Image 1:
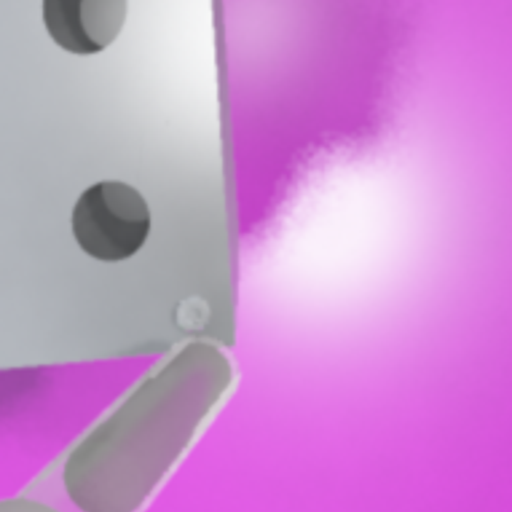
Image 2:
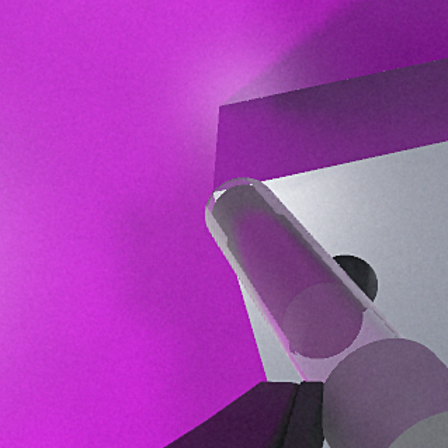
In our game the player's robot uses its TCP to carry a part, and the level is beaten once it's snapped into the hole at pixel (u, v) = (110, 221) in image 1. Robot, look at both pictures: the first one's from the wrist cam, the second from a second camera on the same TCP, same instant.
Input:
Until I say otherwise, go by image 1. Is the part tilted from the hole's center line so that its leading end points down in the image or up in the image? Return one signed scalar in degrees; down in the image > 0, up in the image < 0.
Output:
0
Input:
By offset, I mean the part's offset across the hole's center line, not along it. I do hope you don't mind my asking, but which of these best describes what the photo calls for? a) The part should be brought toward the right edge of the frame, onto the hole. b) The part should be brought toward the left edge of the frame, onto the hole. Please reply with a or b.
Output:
b
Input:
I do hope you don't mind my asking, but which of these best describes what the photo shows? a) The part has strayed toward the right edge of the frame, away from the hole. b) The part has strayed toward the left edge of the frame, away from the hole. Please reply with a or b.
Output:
a
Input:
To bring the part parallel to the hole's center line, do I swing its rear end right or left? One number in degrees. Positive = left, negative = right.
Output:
-13
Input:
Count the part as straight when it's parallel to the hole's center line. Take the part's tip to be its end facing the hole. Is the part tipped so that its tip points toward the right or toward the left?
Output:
Its tip points toward the right.
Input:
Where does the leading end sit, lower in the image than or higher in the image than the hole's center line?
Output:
Lower
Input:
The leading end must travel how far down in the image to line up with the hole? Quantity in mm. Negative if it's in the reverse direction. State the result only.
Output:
-17.0
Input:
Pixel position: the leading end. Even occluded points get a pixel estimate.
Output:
(203, 370)
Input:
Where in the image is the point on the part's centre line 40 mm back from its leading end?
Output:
(96, 488)
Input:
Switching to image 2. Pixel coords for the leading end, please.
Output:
(240, 211)
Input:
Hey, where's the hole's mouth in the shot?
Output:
(343, 287)
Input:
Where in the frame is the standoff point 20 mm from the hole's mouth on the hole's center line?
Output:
(358, 343)
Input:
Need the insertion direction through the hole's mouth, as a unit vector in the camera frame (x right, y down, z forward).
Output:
[-0.18, -0.44, 0.88]
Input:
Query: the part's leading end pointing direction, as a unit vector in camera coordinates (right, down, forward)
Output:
[-0.39, -0.41, 0.82]
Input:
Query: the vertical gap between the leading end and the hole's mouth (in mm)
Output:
10.6 mm
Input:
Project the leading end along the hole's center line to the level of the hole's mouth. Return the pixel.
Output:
(240, 188)
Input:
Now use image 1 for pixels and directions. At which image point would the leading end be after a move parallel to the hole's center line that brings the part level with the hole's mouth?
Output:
(206, 346)
